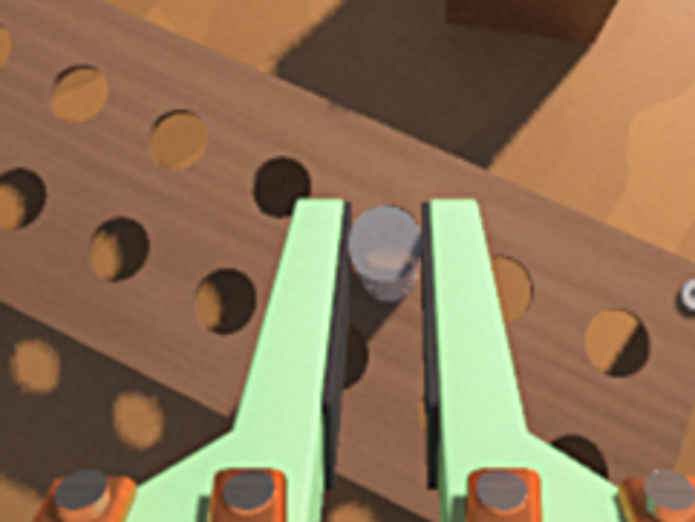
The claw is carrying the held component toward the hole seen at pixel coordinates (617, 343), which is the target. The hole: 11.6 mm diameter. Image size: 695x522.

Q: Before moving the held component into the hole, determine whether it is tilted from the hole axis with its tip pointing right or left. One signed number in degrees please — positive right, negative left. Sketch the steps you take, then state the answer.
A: Tip at [390, 272]
30 mm back along its center line: [387, 256]
If it were straight, that would be at [385, 255]
The difference has a component of 2.4 px right
At about 6.54 px/mm, that's 2.4 / 6.54 = 0.4 mm
Its back end leans asin(0.4 / 30) = 1° that way, so its tip points left
=> -1
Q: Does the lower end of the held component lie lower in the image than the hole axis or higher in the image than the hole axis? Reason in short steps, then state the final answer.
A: Tip at [390, 272], hole at [617, 343]
Gap along the axis ≈ 0.2 mm
Pushed straight in, it lands at [390, 273]
Its miss has a component of 70.2 px up in the image
Scale that way ≈ 5.93 px/mm
Offset = 70.2 / 5.93 = 11.8 mm
=> Higher
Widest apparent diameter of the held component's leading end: 52 px
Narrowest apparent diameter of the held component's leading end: 49 px
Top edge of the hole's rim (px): [615, 308]
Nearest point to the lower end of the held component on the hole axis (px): [618, 343]
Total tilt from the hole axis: 1°
